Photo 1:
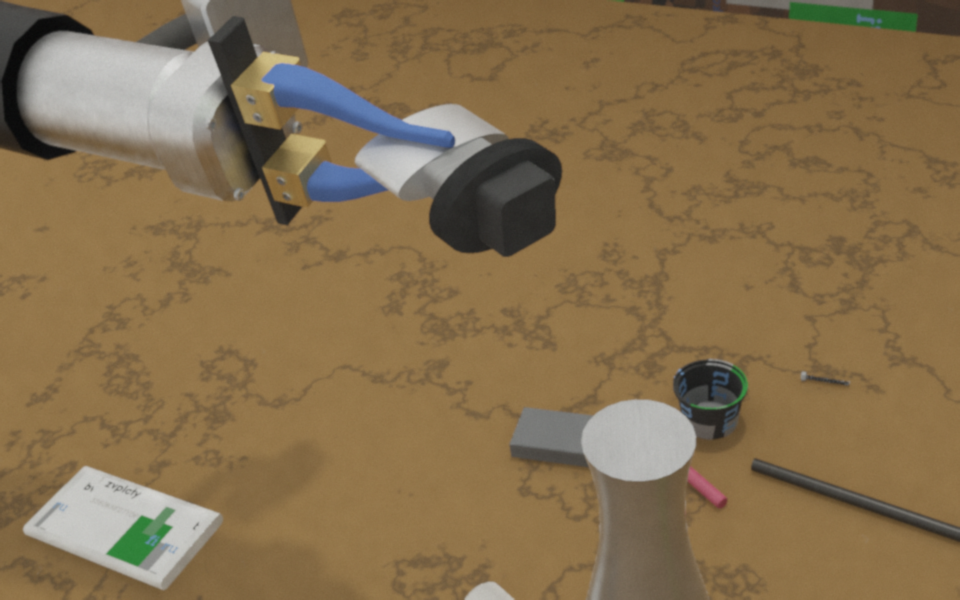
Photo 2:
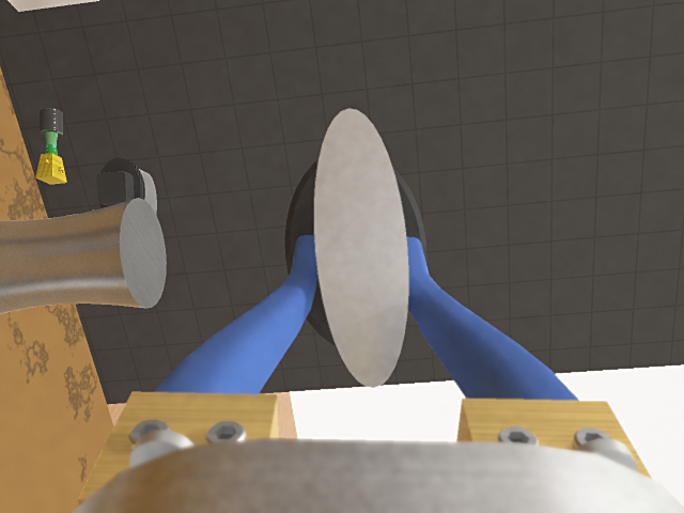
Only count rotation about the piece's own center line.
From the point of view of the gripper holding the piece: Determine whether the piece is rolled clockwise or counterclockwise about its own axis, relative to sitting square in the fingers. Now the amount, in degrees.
6° counterclockwise

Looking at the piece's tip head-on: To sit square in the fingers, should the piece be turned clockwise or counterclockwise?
counterclockwise

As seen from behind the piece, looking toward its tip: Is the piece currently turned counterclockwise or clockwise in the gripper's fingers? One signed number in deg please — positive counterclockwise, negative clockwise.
6

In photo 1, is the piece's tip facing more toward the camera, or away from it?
toward

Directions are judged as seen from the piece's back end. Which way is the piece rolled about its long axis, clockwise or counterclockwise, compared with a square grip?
counterclockwise
